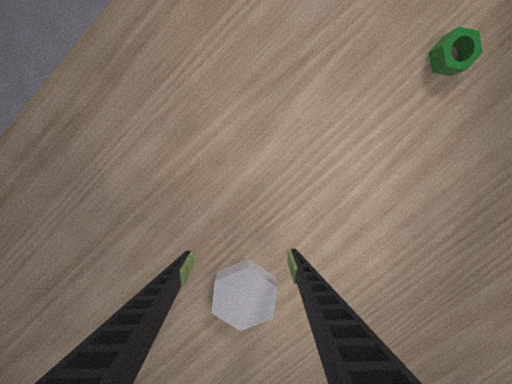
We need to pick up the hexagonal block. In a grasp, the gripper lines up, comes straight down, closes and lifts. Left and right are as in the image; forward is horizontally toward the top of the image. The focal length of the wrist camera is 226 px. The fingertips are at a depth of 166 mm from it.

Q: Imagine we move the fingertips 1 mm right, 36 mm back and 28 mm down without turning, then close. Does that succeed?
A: Yes

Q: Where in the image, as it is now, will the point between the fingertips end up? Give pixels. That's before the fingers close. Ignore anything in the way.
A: (244, 278)

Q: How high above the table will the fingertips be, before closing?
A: 4 mm
